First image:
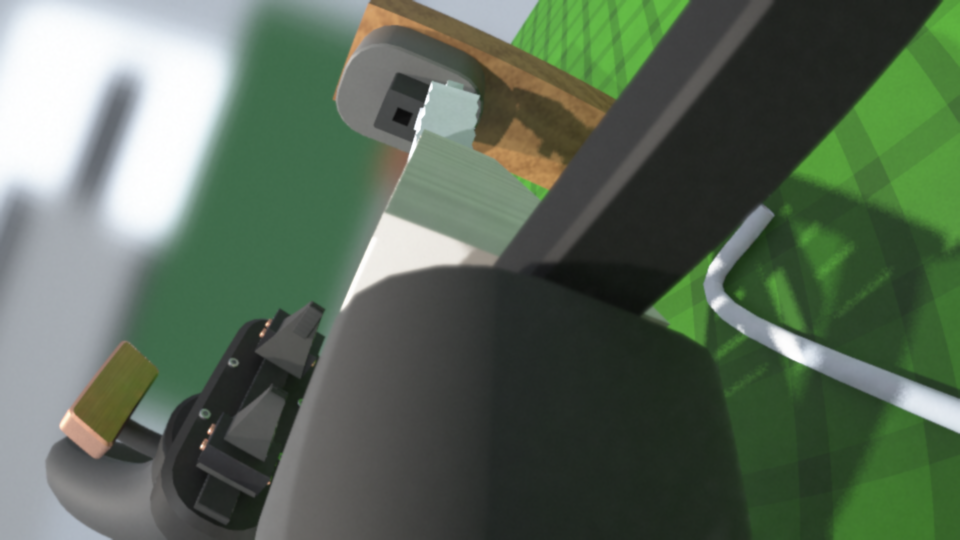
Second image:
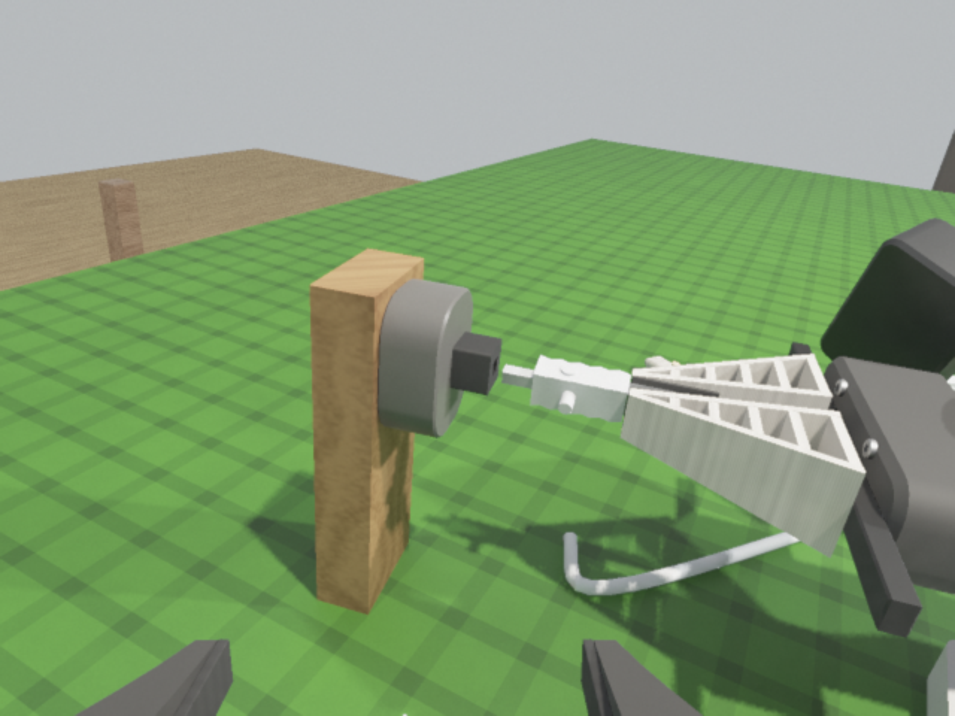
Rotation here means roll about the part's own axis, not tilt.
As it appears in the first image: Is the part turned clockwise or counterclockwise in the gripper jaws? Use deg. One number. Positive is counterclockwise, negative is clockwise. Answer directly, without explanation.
8
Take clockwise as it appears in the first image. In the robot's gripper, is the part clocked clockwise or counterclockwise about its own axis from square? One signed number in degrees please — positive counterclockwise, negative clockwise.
8
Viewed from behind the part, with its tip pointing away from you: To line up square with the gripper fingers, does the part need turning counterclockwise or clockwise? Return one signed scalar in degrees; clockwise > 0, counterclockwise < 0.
8
